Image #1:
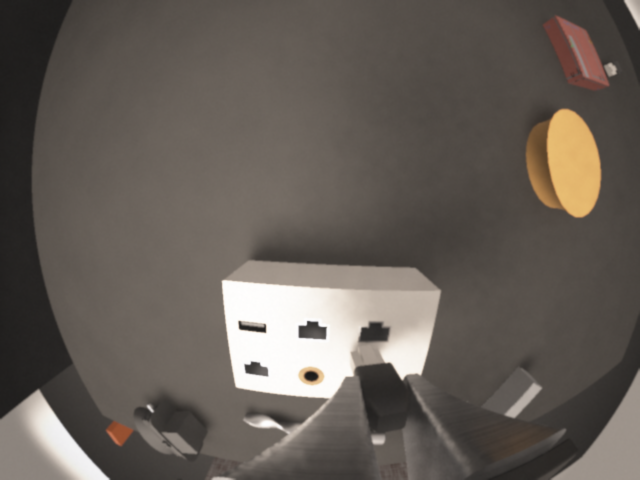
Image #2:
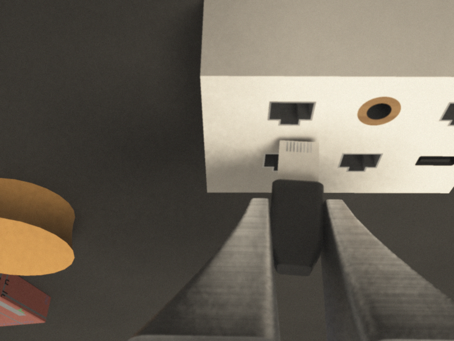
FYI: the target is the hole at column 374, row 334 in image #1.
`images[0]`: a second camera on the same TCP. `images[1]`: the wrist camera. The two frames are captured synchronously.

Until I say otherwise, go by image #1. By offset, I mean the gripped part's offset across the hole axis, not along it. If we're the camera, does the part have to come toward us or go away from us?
toward us
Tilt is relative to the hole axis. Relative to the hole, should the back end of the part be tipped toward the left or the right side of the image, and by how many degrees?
Toward the left side, 7 degrees
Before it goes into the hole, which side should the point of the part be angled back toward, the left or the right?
It should be angled back toward the right.
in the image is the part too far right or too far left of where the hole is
too far left
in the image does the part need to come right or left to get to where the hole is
right
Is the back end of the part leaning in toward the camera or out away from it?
toward
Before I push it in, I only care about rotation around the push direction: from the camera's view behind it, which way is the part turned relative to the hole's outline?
Counterclockwise
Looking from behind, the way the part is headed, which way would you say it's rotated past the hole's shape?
Counterclockwise.
